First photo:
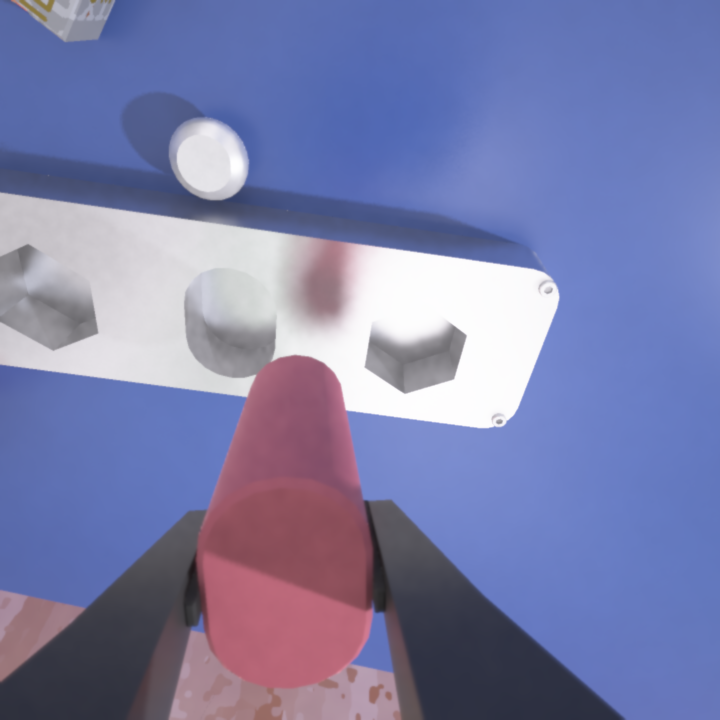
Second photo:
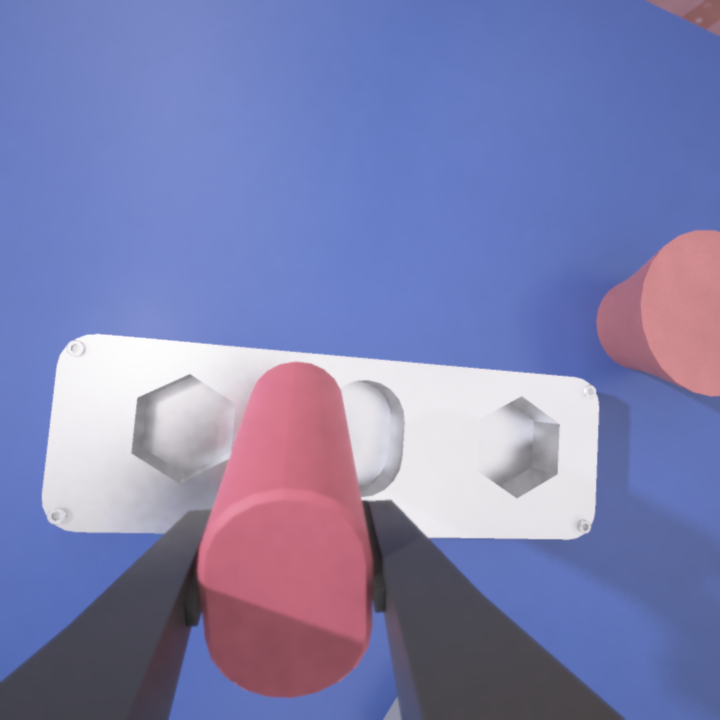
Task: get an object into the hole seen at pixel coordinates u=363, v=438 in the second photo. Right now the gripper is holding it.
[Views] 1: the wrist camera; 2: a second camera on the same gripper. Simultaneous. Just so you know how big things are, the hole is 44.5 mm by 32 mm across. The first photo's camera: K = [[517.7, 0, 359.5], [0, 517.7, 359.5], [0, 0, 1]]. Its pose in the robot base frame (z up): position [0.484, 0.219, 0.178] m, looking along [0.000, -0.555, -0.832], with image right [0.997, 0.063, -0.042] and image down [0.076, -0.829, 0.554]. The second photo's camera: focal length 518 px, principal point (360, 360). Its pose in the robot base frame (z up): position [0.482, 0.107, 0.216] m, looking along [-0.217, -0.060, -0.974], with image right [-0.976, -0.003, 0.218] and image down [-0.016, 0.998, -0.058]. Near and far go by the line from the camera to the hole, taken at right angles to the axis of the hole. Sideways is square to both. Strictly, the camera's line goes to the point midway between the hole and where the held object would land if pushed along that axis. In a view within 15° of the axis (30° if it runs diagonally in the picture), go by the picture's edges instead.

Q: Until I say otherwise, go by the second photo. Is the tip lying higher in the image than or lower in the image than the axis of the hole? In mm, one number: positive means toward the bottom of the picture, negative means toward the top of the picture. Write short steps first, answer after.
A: Tip at (297, 424), hole at (363, 438)
Gap along the axis ≈ 37.2 mm
Pushed straight in, it lands at (287, 418)
Its miss has a component of 21.1 px toward the top of the picture
Scale that way ≈ 2.68 px/mm
Offset = 21.1 / 2.68 = 7.9 mm
So: -7.9
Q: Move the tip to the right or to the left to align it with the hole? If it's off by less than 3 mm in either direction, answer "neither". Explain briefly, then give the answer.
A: Tip at (297, 424), hole at (363, 438)
Gap along the axis ≈ 37.2 mm
Pushed straight in, it lands at (287, 418)
Its miss has a component of 76.0 px to the left
Scale that way ≈ 2.63 px/mm
Offset = 76.0 / 2.63 = 28.9 mm
So: Right
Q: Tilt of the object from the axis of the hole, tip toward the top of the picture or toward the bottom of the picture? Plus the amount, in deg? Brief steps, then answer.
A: Tip at (297, 424)
50 mm back along its center line: (292, 517)
If it were straight, that would be at (322, 440)
The difference has a component of 78.2 px toward the bottom of the picture
At about 4.89 px/mm, that's 78.2 / 4.89 = 16.0 mm
Its back end leans asin(16.0 / 50) = 19° that way, so its tip points toward the top of the picture
So: Up, 19°
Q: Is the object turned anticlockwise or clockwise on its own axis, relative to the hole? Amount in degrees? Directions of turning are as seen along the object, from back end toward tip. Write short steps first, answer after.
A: Across its tip, its midline runs from (255, 426) to (339, 422)
Matched to the hole, that would run from (255, 421) to (339, 428)
So it's rolled about 8° anticlockwise
So: Anticlockwise, 8°
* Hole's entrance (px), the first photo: (230, 326)
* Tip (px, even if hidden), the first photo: (297, 418)
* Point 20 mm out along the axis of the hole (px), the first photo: (214, 358)
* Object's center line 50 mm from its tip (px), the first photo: (292, 508)
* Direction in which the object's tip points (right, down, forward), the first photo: [-0.09, -0.26, 0.96]
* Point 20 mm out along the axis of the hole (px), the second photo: (376, 443)
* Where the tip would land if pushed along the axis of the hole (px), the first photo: (312, 351)
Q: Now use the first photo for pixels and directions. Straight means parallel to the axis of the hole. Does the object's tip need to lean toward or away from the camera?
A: It needs to lean toward the camera.
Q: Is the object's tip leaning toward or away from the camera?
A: It's leaning away from the camera.
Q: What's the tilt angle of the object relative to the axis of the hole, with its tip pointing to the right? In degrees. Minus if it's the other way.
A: -1
